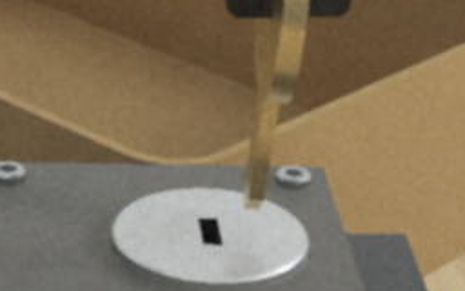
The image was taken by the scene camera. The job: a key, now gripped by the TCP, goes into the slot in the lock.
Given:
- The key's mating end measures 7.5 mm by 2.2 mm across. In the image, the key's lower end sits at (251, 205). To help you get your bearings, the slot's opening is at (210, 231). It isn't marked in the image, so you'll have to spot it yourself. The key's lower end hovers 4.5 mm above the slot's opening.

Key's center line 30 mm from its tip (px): (280, 12)
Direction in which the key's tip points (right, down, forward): [-0.11, 0.86, 0.50]
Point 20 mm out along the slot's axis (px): (219, 103)
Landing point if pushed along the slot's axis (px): (248, 233)
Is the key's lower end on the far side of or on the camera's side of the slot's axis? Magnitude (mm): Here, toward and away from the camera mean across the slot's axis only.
Far side, 0.5 mm
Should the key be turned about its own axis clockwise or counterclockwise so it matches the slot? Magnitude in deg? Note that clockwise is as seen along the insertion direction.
Counterclockwise, 1.3 degrees
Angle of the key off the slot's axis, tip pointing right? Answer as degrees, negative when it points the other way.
-3.4
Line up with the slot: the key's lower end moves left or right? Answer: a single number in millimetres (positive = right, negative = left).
-5.5
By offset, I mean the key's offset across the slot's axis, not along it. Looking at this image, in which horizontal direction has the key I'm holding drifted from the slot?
To the right.
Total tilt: 4.4 degrees
